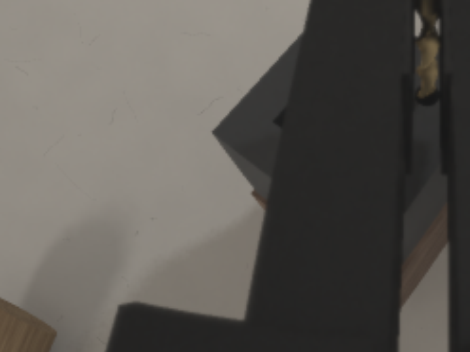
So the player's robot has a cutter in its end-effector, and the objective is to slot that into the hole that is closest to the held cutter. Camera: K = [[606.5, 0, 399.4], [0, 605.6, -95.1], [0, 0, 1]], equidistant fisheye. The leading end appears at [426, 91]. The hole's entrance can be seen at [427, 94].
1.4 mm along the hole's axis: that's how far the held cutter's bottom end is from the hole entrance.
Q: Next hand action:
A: It's lined up and straight, so guide it straight in.
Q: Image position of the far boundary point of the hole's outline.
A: [427, 84]
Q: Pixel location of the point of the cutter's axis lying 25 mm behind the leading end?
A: [426, 18]
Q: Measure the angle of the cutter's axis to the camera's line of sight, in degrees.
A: 27°
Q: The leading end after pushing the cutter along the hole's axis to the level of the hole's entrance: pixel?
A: [426, 94]
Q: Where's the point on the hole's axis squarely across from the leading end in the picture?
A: [427, 91]
